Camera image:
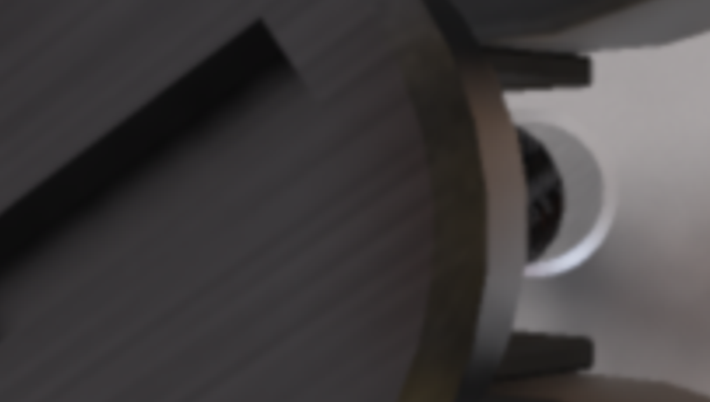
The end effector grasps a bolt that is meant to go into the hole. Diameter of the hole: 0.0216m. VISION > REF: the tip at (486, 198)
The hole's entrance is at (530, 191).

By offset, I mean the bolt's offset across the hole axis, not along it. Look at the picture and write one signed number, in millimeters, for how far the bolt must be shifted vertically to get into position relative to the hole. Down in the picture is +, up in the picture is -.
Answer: -5 mm

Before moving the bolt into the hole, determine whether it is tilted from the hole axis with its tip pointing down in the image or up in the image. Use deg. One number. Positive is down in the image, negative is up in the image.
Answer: -6

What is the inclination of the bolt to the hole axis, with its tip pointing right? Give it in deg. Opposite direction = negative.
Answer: 1
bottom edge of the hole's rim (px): (531, 263)
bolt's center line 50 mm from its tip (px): (403, 204)
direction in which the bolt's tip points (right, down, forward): [0.32, 0.00, 0.95]
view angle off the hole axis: 9 degrees

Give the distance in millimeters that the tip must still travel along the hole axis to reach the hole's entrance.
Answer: Unclear when looking along the axis: about 20 to 44 mm. A look from the side would help.
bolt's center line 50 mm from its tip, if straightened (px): (409, 144)
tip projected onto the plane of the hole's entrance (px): (526, 226)
